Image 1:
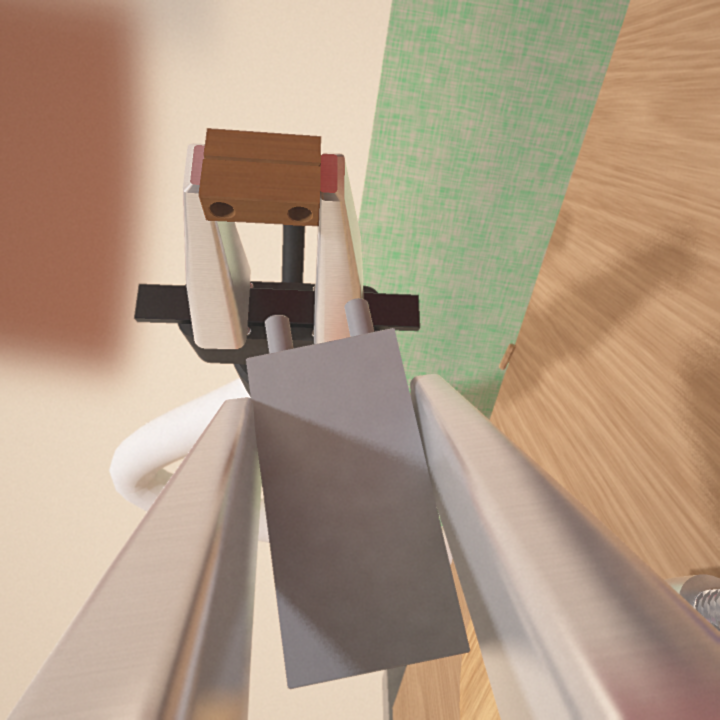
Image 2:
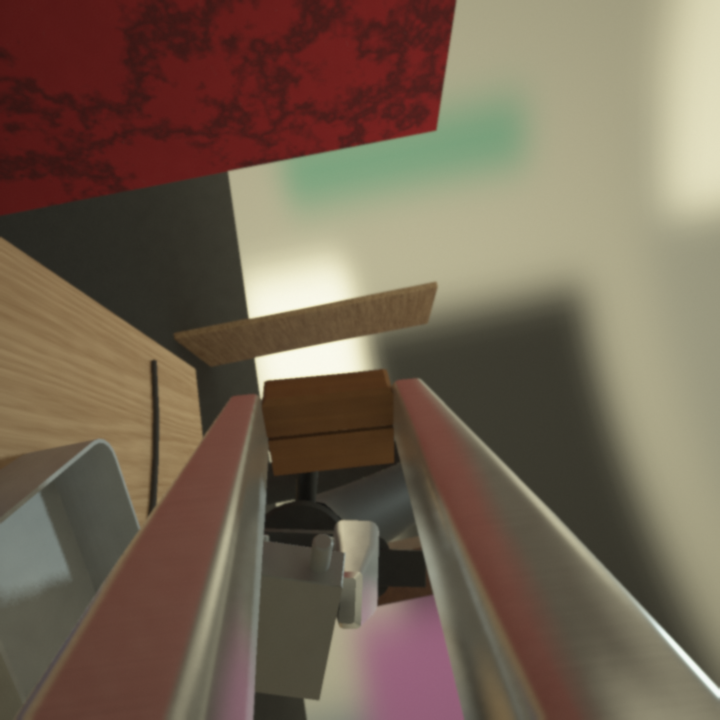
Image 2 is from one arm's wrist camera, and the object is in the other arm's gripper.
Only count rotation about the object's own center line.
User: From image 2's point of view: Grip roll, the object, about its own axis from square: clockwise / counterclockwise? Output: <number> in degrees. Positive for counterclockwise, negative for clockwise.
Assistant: -5

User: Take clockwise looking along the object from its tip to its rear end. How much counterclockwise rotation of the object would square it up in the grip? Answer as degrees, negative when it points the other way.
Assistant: 5

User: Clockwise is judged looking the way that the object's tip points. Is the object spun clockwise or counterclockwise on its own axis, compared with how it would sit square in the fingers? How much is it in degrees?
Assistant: counterclockwise, 5°
